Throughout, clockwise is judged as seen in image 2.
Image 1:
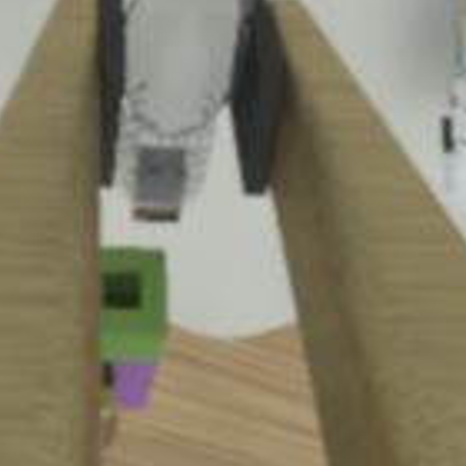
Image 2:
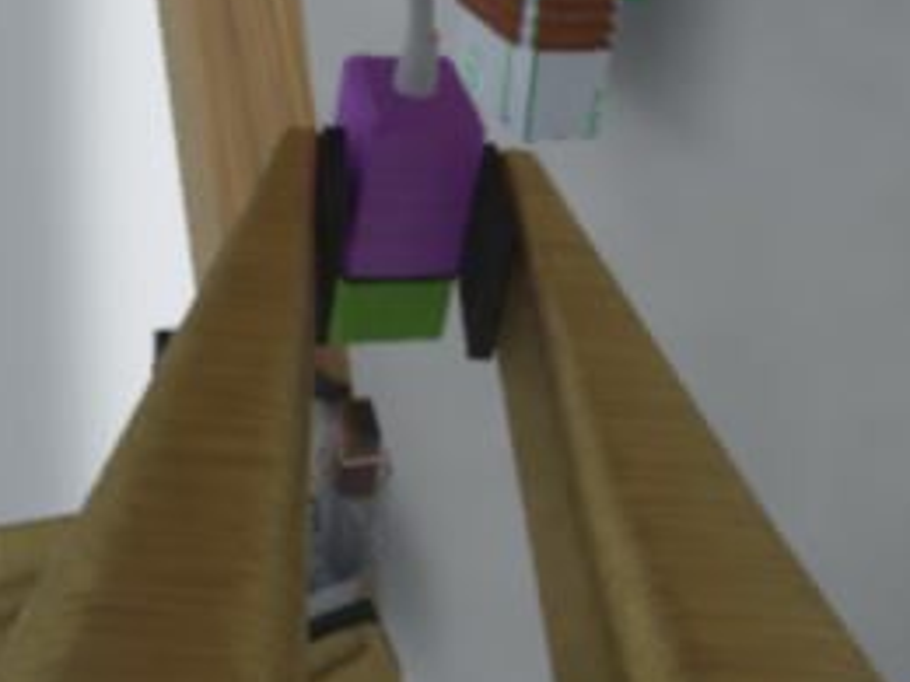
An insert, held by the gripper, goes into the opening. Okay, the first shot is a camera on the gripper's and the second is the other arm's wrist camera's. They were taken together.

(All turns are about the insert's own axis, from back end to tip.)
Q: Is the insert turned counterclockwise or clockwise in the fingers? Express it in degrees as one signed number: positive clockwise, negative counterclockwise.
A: -0.1
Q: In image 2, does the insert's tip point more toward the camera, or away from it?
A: toward
